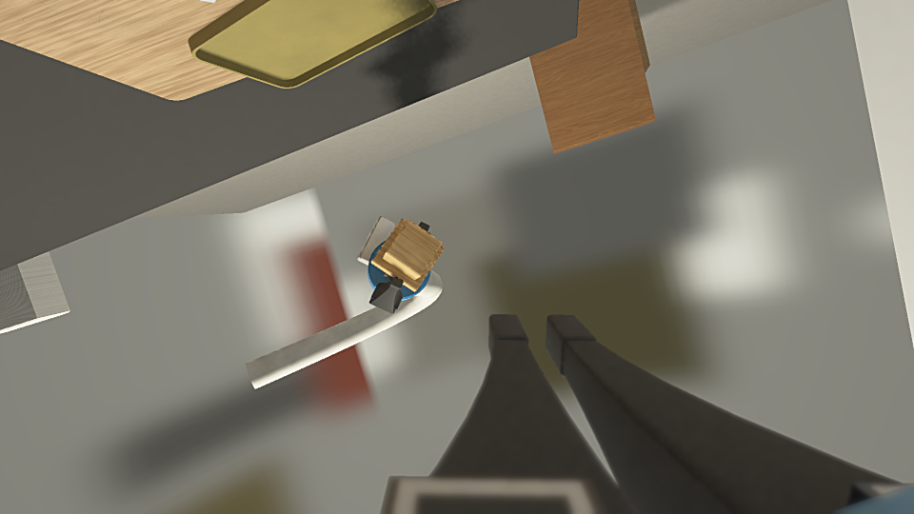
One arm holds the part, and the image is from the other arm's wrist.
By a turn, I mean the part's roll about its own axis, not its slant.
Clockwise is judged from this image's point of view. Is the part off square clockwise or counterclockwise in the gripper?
clockwise

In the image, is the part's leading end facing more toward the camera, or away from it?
toward

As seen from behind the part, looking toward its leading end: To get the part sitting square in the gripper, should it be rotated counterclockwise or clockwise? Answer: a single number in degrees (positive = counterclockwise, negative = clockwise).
-9
